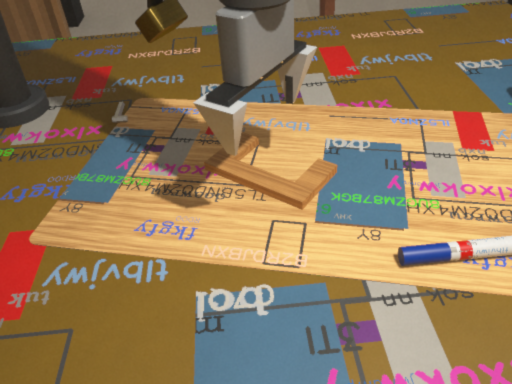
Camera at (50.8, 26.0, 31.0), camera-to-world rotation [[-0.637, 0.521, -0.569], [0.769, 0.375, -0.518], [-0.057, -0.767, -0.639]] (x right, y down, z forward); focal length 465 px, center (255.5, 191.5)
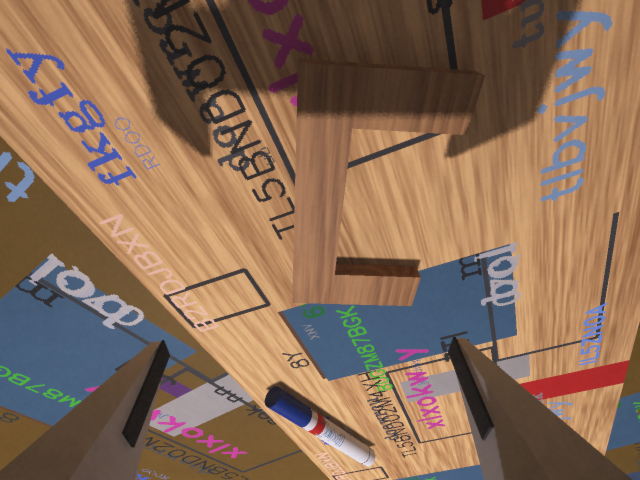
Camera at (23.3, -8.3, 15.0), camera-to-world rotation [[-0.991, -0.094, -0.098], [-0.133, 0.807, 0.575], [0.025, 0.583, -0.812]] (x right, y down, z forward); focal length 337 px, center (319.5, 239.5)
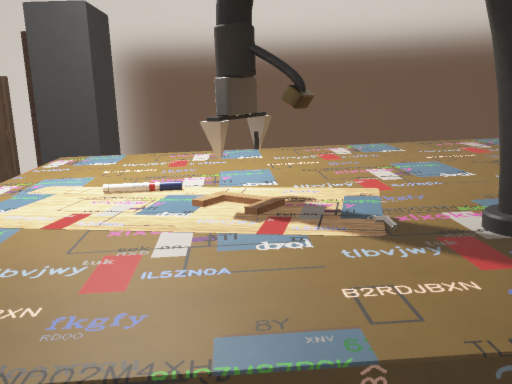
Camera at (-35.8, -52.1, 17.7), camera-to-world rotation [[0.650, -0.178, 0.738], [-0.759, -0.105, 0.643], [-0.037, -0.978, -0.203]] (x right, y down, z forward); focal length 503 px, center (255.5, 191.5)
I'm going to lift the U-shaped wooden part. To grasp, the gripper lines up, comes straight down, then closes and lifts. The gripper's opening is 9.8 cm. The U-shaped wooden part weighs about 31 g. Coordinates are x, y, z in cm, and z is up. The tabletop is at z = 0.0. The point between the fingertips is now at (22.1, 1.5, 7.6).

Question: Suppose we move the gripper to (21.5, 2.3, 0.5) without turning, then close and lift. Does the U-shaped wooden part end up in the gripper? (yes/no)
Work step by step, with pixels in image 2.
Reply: Open fingertips: (227, 244) and (410, 243)
Their height above the table: 0.5 cm
Way in: clear.
The fingers overlap it by 0.5 cm from their tips.
Width at the pads: 2.2 cm
Once gripped, the pads press on it head-on.
Weight: about 31 g
Center of mass: (349, 207), 2.8 cm horizontally from the middle of where it's gripped
The pads can hold that.
Answer: yes

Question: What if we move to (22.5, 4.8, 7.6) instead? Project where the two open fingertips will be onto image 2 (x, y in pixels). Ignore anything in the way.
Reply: (168, 398) and (412, 394)
